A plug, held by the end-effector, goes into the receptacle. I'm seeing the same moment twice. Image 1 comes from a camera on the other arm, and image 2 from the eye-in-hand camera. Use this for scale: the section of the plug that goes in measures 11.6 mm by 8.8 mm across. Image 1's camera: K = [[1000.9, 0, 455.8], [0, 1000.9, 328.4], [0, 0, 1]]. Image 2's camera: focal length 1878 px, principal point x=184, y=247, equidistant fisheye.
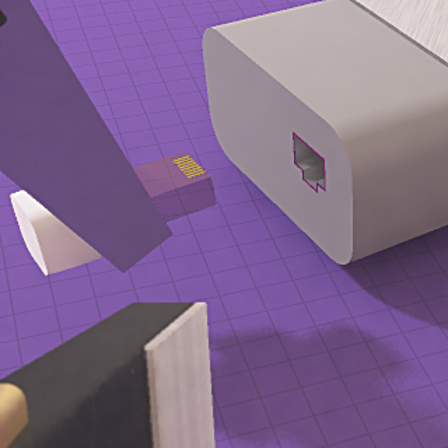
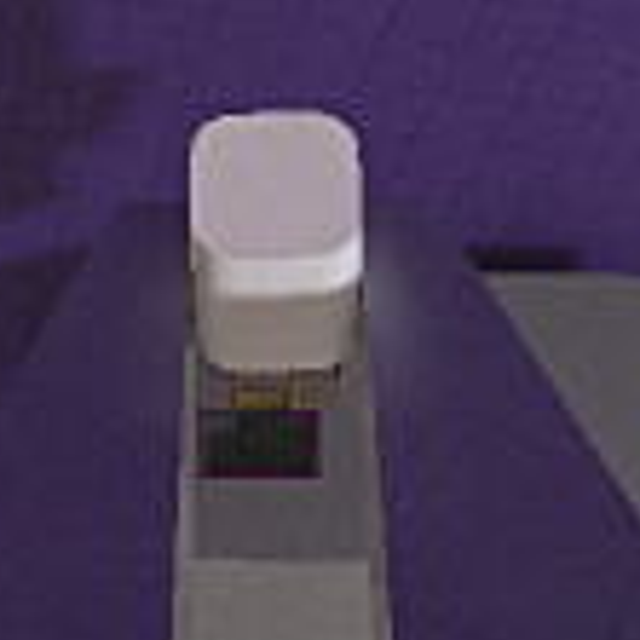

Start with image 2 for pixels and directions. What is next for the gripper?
Shift the plug 2 mm to the left and 3 mm further from the camera. Then slide it straight in.
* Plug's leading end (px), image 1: x=201, y=177
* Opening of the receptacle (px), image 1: x=309, y=161
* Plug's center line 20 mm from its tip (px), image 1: x=105, y=209
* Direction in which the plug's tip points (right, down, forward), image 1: [0.80, -0.38, 0.46]
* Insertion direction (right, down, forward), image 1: [0.80, -0.36, 0.48]
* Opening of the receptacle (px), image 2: x=259, y=443
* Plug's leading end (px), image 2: x=274, y=377
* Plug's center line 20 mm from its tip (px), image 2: x=275, y=274
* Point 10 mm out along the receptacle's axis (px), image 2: x=258, y=405
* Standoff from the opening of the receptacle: 24 mm
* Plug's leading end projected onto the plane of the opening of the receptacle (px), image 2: x=275, y=469
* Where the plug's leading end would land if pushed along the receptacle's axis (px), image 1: x=304, y=145
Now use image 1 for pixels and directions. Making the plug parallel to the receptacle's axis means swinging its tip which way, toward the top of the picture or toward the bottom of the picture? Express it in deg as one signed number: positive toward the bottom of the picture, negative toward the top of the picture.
+1
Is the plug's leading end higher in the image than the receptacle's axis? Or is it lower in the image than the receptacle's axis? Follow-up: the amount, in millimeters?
4 mm higher
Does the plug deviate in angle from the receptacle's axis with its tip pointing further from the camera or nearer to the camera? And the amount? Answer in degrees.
1° nearer
